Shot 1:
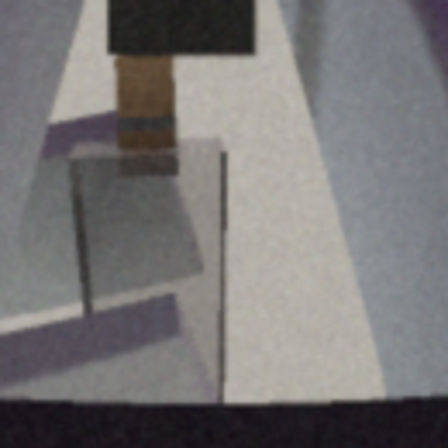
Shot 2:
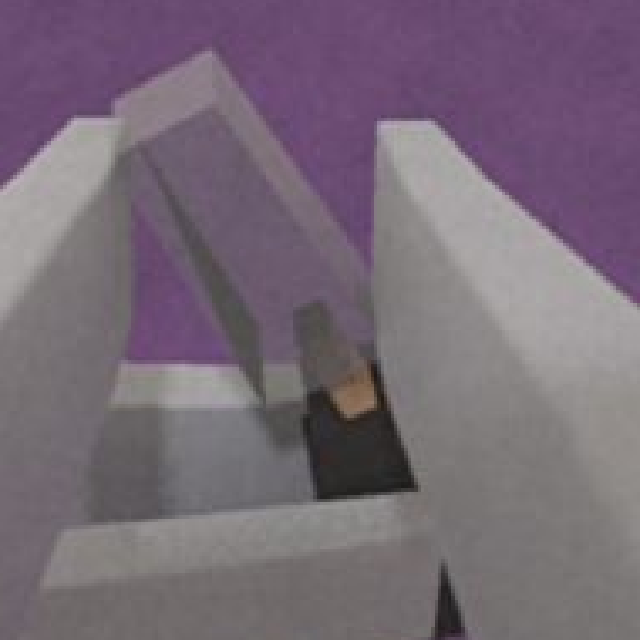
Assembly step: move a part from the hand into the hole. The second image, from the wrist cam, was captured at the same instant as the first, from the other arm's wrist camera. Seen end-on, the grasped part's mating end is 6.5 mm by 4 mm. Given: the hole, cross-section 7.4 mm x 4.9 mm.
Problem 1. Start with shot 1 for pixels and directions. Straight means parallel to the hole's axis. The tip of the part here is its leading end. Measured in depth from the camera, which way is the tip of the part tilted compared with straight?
Away from the camera
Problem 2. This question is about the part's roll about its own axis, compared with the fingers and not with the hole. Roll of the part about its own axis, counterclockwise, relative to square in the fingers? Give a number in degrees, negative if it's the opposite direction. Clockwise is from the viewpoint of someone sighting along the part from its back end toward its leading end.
4
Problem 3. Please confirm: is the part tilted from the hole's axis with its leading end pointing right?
No
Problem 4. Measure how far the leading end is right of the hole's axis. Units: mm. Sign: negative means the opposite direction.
-4.1
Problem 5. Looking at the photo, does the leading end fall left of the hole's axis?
Yes
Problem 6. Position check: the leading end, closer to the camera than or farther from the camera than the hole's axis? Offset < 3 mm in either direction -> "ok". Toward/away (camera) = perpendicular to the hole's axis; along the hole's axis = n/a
ok
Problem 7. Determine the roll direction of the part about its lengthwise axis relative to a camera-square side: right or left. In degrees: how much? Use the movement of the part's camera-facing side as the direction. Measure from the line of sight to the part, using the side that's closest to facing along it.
Unclear from this view: probably between 18° left and 10° right. A closer look or another angle would help.
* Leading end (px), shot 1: (144, 55)
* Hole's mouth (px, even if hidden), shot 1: (181, 36)
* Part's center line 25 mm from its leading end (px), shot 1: (153, 275)
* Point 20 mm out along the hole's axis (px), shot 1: (180, 198)
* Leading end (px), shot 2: (359, 395)
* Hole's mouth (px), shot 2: (356, 386)
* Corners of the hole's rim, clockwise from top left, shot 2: (333, 371), (370, 363), (381, 401), (342, 410)
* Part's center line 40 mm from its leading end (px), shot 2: (190, 145)
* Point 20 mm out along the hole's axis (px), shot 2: (331, 261)
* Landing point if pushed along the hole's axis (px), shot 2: (361, 408)
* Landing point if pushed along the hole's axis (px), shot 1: (144, 36)
